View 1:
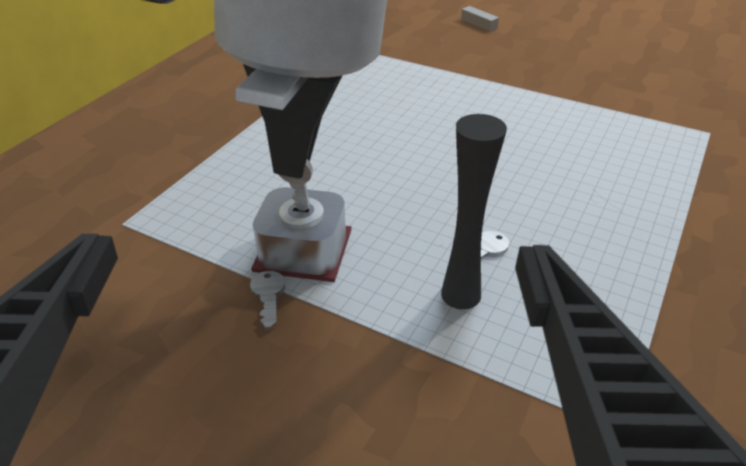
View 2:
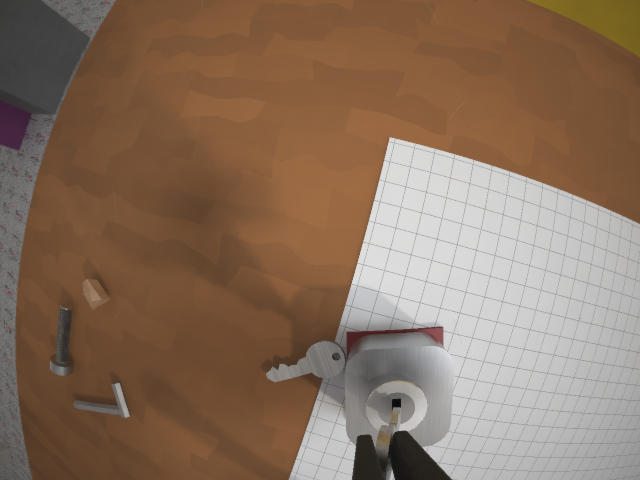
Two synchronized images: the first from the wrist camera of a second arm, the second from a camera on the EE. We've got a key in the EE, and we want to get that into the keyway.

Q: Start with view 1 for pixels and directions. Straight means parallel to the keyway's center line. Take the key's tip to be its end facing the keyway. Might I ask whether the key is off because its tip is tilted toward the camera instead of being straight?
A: No
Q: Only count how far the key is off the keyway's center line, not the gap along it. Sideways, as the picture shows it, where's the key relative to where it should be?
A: Too far right
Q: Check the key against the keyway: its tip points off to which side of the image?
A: Right
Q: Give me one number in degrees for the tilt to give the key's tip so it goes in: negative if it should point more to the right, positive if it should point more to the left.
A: +3°
